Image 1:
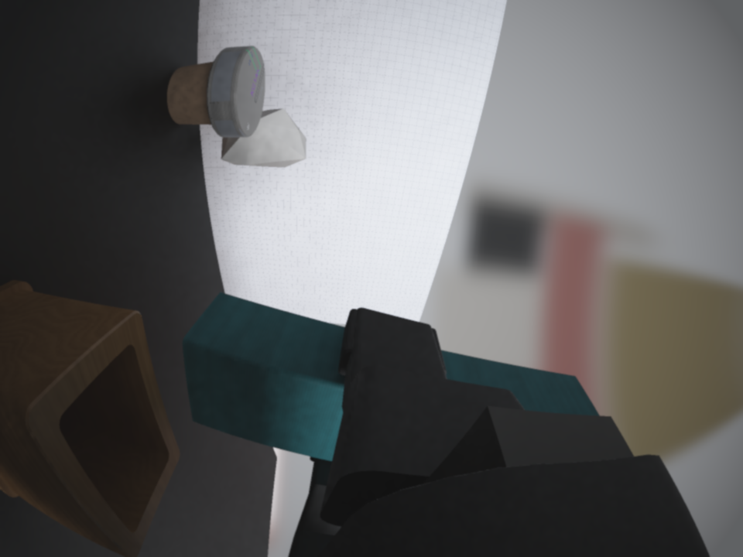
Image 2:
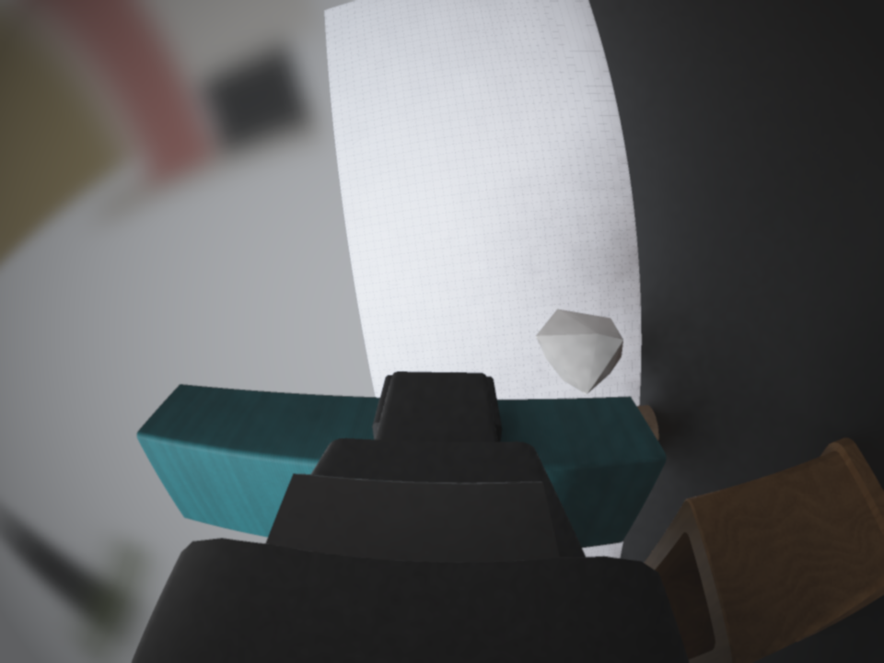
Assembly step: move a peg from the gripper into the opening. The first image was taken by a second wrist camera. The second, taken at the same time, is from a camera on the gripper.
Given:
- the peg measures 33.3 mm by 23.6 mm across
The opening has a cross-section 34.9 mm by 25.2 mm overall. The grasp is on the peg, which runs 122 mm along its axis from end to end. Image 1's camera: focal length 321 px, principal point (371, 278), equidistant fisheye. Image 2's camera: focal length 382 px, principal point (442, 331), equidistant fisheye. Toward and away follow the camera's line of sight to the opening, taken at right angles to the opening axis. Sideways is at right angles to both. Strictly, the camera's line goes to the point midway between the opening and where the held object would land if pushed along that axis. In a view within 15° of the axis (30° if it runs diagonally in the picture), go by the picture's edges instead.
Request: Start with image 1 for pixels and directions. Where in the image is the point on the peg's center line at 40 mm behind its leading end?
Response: (339, 397)
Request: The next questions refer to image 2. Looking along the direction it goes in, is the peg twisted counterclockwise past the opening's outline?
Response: Yes.
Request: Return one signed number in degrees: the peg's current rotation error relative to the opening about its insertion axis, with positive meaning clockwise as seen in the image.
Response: -8
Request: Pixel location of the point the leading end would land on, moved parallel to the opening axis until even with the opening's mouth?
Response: (640, 470)
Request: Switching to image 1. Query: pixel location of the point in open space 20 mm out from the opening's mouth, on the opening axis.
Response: (214, 469)
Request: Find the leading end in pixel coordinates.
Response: (204, 359)
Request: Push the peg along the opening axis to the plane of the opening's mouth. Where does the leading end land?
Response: (193, 357)
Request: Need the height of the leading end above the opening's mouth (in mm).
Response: 3.7 mm
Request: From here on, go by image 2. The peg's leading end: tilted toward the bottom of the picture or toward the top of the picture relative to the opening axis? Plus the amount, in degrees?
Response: down, 1°
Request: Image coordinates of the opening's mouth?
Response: (672, 610)
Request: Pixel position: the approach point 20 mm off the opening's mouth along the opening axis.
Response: (584, 628)
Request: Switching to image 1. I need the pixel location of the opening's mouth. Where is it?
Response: (126, 445)
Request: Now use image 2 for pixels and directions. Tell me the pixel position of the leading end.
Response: (627, 472)
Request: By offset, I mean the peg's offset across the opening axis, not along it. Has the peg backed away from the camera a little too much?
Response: Yes
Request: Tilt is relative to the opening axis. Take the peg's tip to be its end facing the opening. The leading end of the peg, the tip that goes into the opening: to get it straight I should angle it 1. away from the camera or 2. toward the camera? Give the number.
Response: 2
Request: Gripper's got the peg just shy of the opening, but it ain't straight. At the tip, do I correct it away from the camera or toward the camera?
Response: Toward
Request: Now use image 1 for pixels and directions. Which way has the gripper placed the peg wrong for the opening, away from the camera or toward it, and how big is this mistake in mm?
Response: Away from the camera, 28.7 mm.
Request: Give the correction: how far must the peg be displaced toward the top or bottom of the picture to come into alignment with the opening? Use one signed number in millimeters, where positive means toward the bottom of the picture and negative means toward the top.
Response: +24.7 mm
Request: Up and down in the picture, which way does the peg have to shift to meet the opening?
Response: Down
